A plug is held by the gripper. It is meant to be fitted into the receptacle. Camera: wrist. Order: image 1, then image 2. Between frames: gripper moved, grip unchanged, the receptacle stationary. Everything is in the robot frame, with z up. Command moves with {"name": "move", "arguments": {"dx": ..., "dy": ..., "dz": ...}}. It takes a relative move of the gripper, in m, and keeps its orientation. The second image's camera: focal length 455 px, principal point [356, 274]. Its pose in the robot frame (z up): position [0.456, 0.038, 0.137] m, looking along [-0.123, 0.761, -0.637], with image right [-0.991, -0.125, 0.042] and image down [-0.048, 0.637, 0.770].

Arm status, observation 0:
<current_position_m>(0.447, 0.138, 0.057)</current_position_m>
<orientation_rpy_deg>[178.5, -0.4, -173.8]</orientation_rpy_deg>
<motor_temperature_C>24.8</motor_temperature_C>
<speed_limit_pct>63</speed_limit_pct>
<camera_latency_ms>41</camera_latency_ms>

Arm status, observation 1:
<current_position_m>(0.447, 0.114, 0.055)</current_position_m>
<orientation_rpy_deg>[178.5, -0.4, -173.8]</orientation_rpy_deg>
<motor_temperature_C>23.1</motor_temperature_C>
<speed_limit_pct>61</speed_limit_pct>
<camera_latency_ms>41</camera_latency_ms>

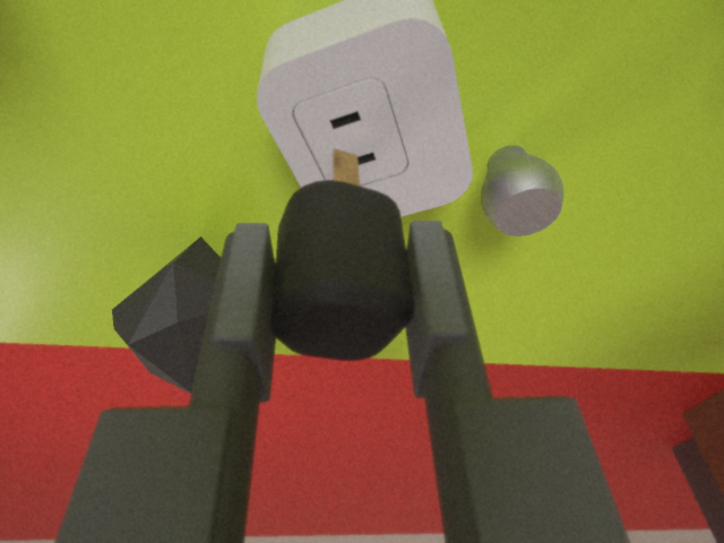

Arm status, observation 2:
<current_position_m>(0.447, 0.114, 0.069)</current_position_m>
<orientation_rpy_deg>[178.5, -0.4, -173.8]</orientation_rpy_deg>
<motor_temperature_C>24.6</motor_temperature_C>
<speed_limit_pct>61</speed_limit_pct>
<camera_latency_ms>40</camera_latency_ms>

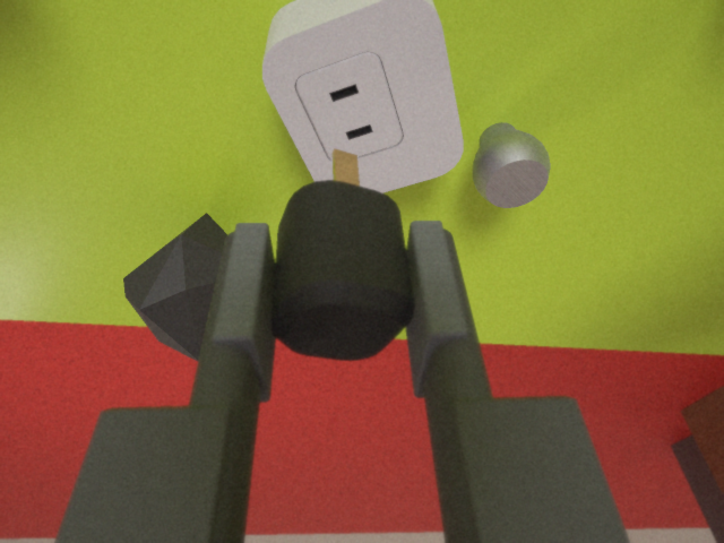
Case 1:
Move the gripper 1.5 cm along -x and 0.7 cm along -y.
{"name": "move", "arguments": {"dx": -0.015, "dy": -0.007, "dz": 0.000}}

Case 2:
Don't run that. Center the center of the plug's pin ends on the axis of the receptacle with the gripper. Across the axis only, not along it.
{"name": "move", "arguments": {"dx": -0.004, "dy": -0.007, "dz": 0.000}}
